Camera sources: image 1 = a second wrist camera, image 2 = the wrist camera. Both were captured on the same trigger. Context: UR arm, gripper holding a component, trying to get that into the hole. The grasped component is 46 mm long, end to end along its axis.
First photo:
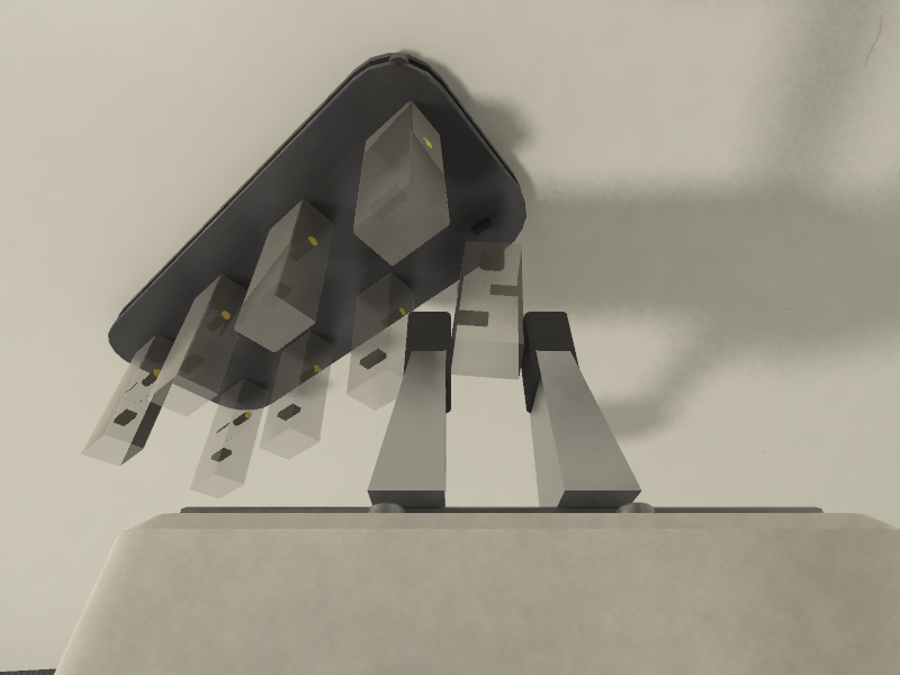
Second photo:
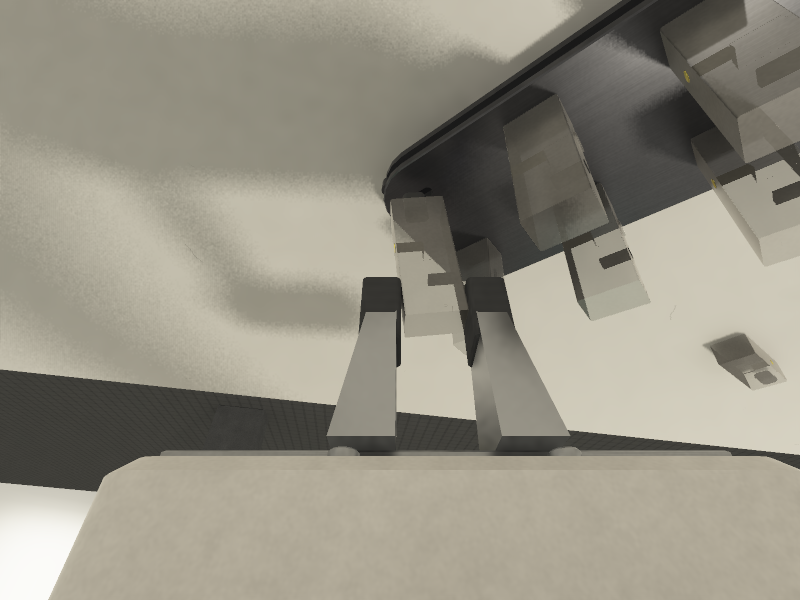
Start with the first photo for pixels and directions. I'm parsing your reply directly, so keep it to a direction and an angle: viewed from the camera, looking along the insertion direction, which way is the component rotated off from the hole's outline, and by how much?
clockwise 39°
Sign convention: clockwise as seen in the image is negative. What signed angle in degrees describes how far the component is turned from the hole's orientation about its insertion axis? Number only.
-39
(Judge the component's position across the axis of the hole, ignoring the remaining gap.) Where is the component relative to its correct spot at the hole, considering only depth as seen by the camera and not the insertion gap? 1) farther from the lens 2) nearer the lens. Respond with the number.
1
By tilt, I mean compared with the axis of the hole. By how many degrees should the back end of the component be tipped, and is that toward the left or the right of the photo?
8°, toward the right.
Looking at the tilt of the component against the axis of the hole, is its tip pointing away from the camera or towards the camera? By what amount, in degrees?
away, 6 degrees
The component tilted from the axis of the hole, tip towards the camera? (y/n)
no
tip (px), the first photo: [492, 247]
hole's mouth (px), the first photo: [481, 226]
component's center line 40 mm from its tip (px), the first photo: [487, 340]
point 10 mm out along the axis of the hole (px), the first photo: [485, 246]
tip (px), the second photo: [413, 196]
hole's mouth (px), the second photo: [422, 194]
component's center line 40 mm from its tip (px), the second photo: [432, 303]
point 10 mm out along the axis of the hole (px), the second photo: [421, 215]
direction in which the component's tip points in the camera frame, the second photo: [-0.10, -0.82, 0.56]
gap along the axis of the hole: 0.0055 m
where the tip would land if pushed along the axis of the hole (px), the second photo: [414, 185]
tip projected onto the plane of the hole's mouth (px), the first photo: [490, 236]
